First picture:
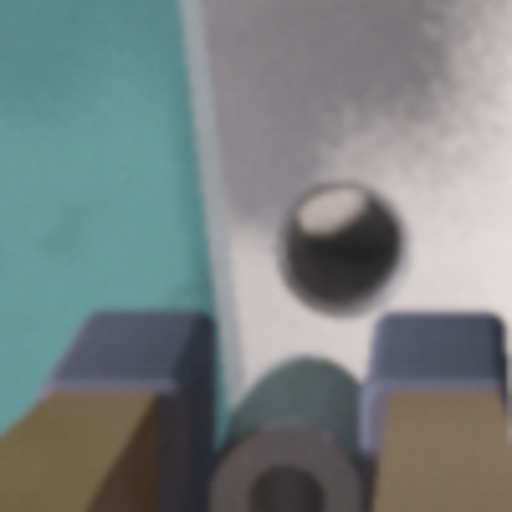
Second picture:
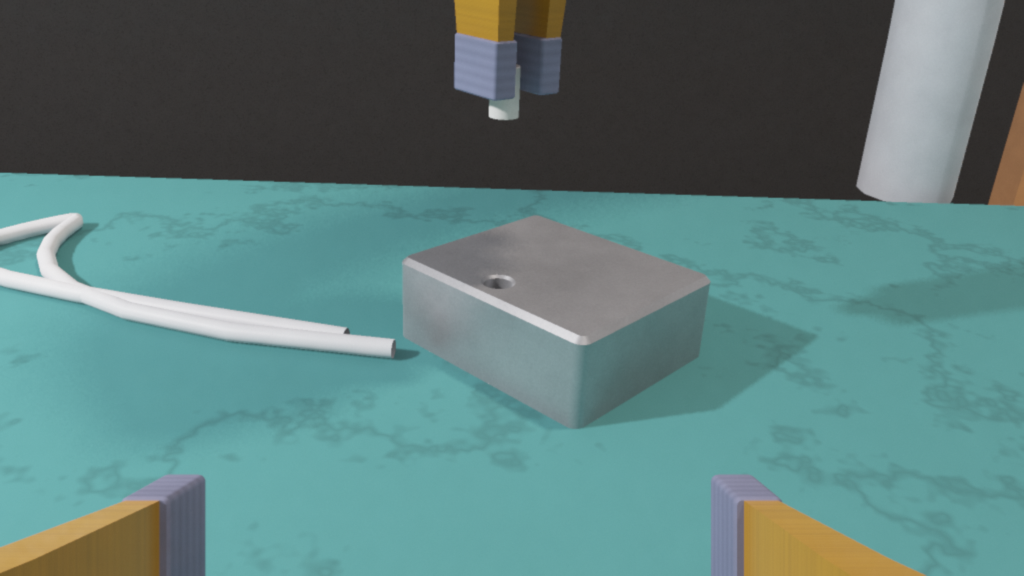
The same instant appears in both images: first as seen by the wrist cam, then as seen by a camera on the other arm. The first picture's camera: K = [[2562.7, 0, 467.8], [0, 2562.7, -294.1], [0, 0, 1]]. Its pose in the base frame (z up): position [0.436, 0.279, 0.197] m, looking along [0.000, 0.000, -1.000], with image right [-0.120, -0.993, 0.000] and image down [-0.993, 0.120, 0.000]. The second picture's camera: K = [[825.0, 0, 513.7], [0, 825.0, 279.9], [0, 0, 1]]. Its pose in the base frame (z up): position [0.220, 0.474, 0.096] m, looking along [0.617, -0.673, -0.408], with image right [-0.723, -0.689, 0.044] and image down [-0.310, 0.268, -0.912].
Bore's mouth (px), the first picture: (343, 250)
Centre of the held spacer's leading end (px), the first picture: (303, 426)
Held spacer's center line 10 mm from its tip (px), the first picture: (292, 475)
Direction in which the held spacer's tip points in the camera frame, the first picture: [0.00, 0.00, 1.00]
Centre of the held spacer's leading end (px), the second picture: (503, 116)
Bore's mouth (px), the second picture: (498, 281)
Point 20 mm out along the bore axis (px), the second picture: (500, 224)
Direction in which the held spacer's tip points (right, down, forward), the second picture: [-0.04, 0.91, 0.41]
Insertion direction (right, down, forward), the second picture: [-0.04, 0.91, 0.41]
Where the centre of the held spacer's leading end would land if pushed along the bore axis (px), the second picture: (497, 280)
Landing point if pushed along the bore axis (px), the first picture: (346, 241)

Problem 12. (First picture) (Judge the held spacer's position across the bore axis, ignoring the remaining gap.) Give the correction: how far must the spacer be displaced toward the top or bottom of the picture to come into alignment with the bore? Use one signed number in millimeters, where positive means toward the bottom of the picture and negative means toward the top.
+0.8 mm

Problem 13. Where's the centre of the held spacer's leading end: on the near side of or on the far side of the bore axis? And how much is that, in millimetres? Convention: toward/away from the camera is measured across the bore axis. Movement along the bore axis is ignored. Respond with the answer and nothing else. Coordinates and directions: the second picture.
0.7 mm to the far side

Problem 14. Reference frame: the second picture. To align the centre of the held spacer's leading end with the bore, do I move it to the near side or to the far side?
Near side
